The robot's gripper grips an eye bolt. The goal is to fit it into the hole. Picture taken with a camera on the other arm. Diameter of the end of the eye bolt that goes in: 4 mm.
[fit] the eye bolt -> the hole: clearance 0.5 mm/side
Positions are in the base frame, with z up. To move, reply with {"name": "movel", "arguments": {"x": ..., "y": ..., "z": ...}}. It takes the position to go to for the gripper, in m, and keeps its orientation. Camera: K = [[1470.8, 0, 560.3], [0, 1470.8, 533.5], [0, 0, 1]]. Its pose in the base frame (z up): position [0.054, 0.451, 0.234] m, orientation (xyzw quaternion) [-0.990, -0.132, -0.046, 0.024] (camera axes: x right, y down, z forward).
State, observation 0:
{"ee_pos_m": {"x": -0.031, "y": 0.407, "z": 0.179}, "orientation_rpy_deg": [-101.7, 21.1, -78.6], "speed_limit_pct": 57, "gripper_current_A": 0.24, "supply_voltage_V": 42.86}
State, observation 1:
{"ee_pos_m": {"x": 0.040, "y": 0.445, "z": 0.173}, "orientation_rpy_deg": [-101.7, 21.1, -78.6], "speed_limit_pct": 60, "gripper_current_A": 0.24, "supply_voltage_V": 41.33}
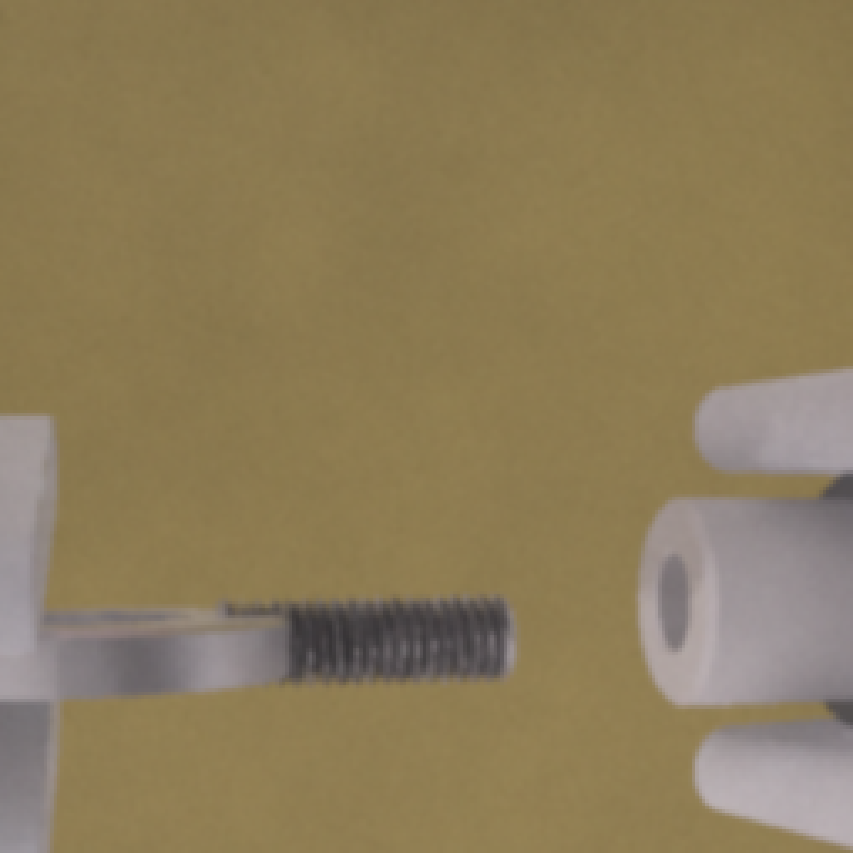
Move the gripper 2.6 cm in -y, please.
{"name": "movel", "arguments": {"x": 0.040, "y": 0.419, "z": 0.173}}
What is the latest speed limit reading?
60%
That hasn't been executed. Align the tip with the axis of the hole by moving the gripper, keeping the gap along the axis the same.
{"name": "movel", "arguments": {"x": 0.038, "y": 0.446, "z": 0.167}}
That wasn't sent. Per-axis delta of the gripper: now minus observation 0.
{"x": 0.071, "y": 0.038, "z": -0.006}
